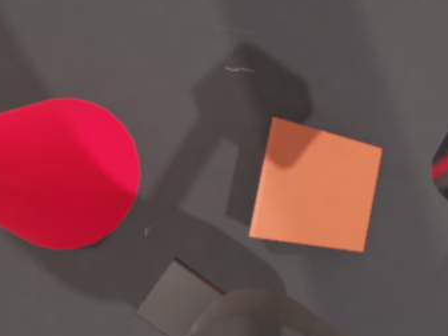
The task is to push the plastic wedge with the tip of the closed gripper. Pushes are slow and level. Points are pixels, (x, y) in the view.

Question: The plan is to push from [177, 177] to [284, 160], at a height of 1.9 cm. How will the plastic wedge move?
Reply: It slides, and turns clockwise by about 25° (seen from above).

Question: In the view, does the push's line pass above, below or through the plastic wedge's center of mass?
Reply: Above it

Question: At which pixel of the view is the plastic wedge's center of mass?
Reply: [303, 186]
